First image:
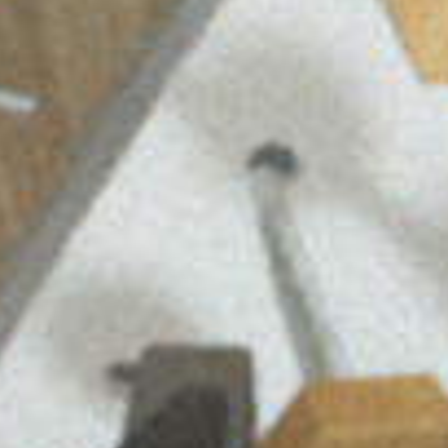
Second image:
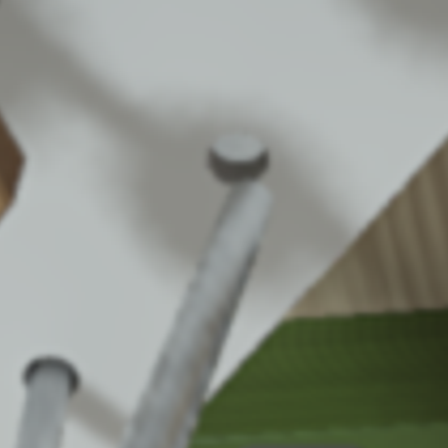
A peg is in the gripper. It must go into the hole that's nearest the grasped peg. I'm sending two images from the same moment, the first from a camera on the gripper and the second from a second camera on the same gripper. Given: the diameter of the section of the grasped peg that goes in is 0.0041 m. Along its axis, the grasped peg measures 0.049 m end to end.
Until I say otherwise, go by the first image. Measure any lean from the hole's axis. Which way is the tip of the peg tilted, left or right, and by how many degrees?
Left, 12 degrees
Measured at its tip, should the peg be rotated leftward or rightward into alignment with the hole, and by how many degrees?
Rightward, 12°
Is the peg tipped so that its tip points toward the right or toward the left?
Its tip points toward the left.
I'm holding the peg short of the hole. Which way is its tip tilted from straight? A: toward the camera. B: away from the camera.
A
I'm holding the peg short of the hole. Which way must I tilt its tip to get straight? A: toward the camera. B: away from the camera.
B
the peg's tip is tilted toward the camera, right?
yes
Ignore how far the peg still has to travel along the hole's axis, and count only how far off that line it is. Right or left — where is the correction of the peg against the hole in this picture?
Right
